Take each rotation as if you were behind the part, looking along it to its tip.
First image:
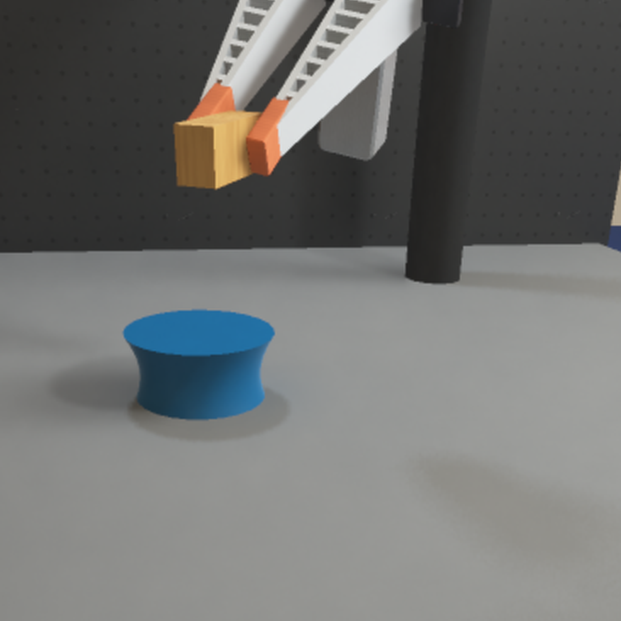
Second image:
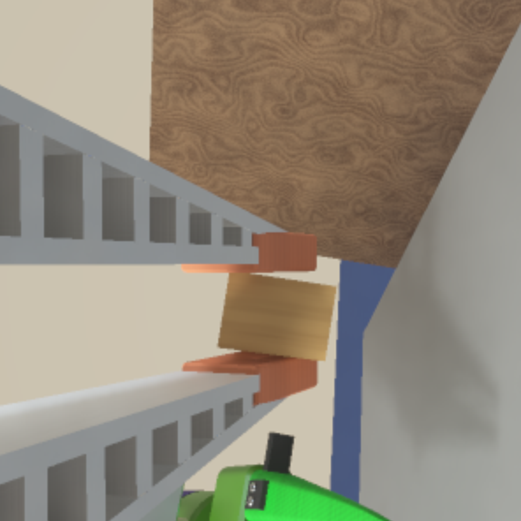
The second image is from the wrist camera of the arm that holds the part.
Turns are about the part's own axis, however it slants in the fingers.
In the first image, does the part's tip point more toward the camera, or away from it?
toward
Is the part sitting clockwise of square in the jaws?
yes
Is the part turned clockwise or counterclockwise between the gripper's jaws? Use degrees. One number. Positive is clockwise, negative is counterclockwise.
9.0
